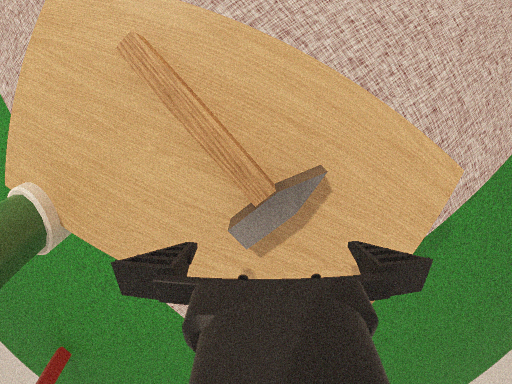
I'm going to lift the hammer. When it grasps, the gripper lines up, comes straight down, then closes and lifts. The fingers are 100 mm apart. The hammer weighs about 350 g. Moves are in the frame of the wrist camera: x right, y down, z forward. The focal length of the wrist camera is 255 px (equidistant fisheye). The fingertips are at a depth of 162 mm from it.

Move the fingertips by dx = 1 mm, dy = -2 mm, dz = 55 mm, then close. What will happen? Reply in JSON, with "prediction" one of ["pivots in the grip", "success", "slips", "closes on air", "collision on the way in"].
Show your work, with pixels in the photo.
Open fingertips: (213, 229) and (327, 229)
Their height above the table: 13 mm
Way in: clear.
The fingers overlap it by 11 mm from their tips.
They meet a corner or a slope.
That's too steep for friction to hold.
Answer: {"prediction": "slips"}
